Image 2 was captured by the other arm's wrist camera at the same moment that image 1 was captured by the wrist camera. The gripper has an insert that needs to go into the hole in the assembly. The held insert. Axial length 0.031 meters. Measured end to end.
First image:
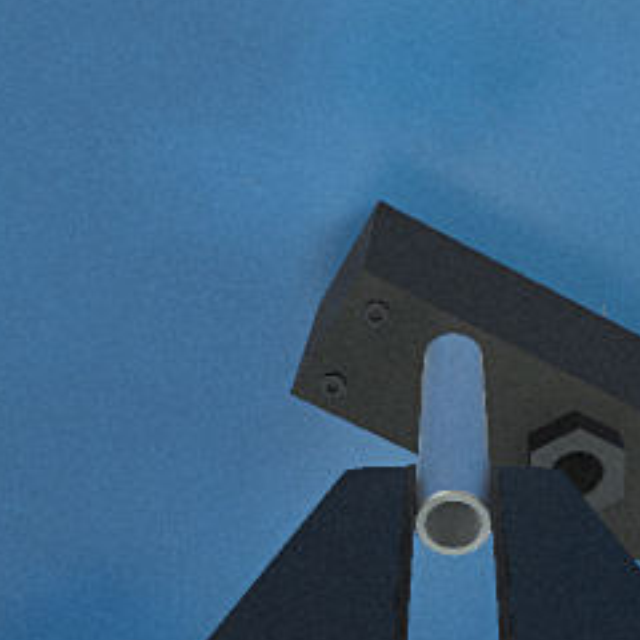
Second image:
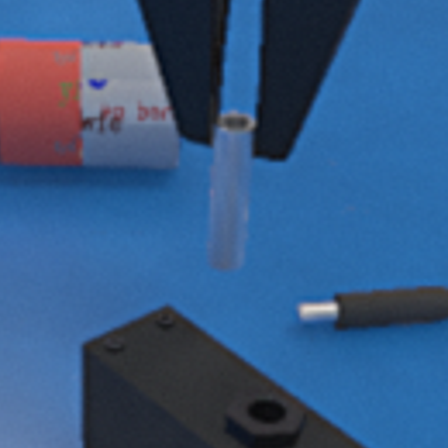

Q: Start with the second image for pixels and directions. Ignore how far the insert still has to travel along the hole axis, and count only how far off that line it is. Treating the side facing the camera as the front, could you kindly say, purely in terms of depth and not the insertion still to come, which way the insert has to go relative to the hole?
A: Toward the front

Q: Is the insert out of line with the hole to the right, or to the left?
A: left
